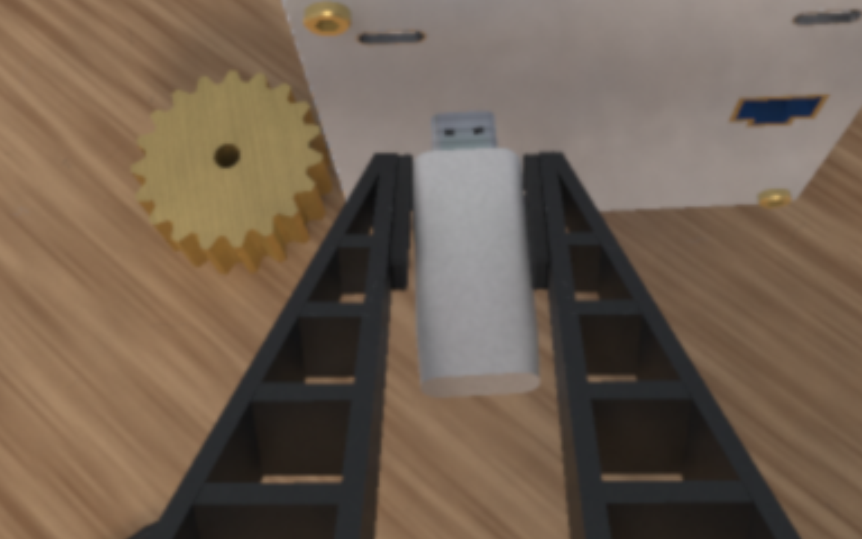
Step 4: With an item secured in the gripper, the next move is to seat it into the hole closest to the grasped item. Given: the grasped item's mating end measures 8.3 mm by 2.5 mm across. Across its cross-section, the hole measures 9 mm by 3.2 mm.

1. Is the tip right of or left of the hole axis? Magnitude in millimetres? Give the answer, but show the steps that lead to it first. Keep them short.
Tip at (462, 116), hole at (391, 37)
Gap along the axis ≈ 11.8 mm
Pushed straight in, it lands at (459, 37)
Its miss has a component of 67.8 px right
Scale that way ≈ 7.35 px/mm
Offset = 67.8 / 7.35 = 9.2 mm
So: right, 9.2 mm

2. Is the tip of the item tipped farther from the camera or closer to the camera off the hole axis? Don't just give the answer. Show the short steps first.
If it were straight, the item would be seen about 65° from end-on
It's seen about 53° from end-on
Its rear end leans 65 - 53 = 12° closer to the camera, so its tip points farther from the camera
So: farther

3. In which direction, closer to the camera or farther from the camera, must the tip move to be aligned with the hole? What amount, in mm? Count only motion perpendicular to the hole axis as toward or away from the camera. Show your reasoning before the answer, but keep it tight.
Tip at (462, 116), hole at (391, 37)
Gap along the axis ≈ 11.8 mm
Pushed straight in, it lands at (459, 37)
Its miss has a component of 2.3 px farther from the camera
Scale that way ≈ 3.55 px/mm
Offset = 2.3 / 3.55 = 0.6 mm
So: closer, 0.6 mm

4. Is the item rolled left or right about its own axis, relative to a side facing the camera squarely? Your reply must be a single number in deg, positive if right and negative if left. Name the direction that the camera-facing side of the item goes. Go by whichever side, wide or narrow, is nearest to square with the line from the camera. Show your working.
Across its tip, its midline runs from (431, 118) to (494, 115)
Square to the camera, that would run from (431, 118) to (494, 114)
So it's rolled about 1° right
So: 1
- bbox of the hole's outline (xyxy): [358, 30, 424, 44]
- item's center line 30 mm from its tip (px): (477, 332)
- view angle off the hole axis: 61°
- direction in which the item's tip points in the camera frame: [-0.05, -0.72, 0.69]
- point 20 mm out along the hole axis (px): (392, 176)
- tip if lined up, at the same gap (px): (391, 116)
